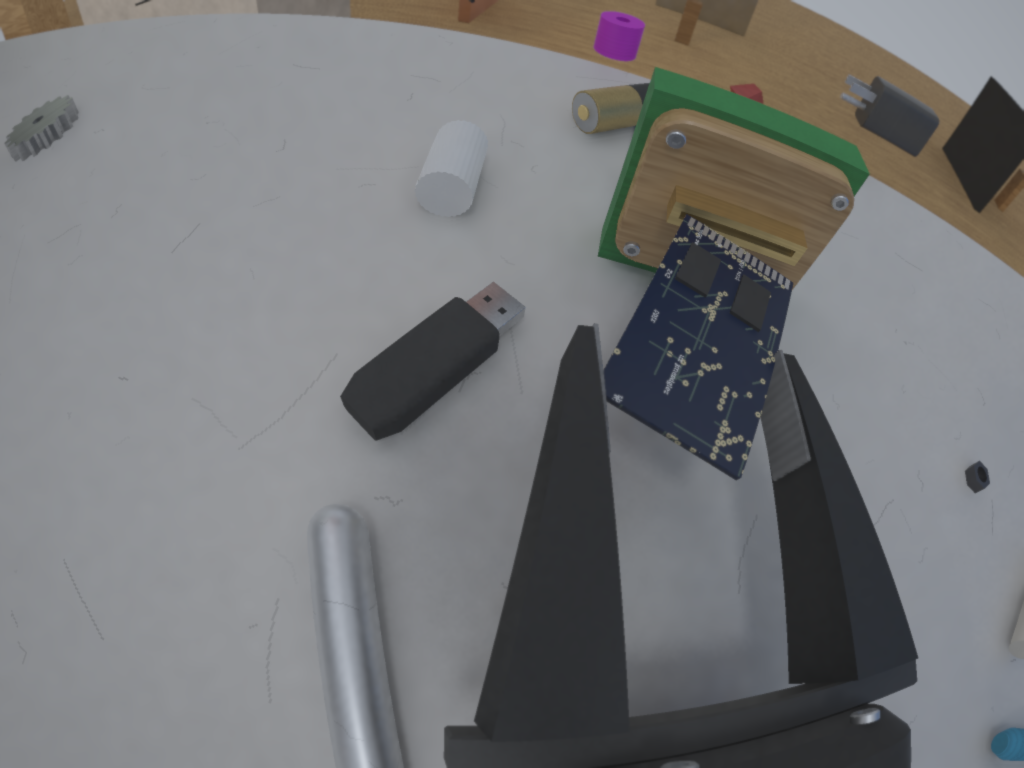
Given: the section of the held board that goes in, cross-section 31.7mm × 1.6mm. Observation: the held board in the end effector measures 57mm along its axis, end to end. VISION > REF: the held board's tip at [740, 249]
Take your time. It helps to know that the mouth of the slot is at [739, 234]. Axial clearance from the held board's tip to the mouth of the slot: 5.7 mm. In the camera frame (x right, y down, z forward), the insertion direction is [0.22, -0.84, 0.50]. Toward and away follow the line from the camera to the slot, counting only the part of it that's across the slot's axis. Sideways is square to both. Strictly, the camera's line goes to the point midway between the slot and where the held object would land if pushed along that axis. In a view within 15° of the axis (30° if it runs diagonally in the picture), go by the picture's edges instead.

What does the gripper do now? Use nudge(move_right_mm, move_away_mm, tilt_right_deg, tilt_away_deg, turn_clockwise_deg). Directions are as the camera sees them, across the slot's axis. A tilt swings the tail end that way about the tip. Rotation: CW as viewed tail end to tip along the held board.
nudge(0.2, 0.0, 14, 8, -4)
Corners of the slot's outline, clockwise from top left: [681, 211], [795, 251], [791, 257], [678, 218]
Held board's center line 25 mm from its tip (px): [716, 315]
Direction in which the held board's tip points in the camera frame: [0.49, -0.73, 0.47]
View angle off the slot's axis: 41 degrees
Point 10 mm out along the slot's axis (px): [741, 261]
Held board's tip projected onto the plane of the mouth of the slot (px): [738, 234]
